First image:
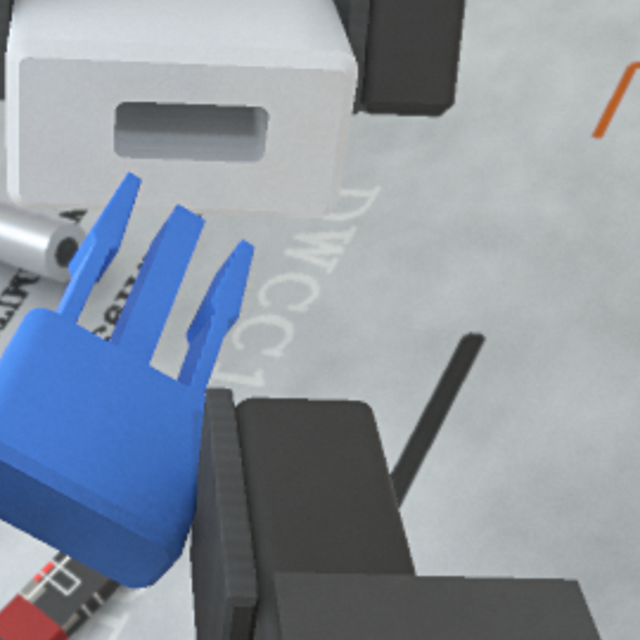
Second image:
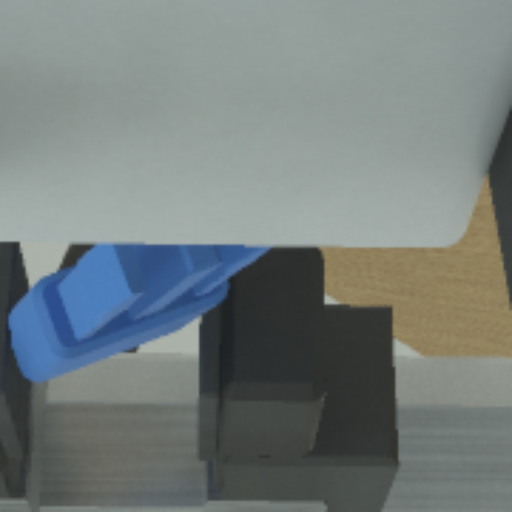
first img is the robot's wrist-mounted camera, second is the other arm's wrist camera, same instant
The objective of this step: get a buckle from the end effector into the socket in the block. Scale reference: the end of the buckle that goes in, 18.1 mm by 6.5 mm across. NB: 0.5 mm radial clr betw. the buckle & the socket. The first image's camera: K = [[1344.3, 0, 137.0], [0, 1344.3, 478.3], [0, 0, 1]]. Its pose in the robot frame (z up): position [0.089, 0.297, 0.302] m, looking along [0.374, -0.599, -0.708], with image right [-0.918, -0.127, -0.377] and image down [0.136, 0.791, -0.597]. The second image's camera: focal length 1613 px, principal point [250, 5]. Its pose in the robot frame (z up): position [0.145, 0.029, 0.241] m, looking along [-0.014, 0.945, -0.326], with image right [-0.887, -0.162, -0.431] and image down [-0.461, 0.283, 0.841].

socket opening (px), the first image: [190, 132]
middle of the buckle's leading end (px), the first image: [179, 228]
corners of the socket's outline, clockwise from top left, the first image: [115, 100], [270, 107], [263, 163], [113, 157]
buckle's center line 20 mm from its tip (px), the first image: [131, 344]
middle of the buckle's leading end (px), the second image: [195, 236]
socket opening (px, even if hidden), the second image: [223, 138]
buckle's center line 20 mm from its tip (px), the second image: [145, 278]
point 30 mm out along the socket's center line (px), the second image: [218, 271]
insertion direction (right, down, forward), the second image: [0.03, -0.52, -0.85]
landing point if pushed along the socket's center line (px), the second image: [196, 128]
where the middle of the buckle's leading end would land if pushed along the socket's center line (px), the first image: [171, 138]
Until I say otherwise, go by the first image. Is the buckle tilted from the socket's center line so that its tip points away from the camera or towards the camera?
towards
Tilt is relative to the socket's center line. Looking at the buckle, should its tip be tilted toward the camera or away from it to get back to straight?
away
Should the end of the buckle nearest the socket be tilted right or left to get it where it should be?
left
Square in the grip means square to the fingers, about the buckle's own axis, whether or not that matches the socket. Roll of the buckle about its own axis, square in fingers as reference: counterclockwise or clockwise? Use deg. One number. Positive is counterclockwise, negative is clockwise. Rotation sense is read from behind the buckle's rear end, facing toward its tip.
-23.5
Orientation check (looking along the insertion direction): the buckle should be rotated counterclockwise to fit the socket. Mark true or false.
True
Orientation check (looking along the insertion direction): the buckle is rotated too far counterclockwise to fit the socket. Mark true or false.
False
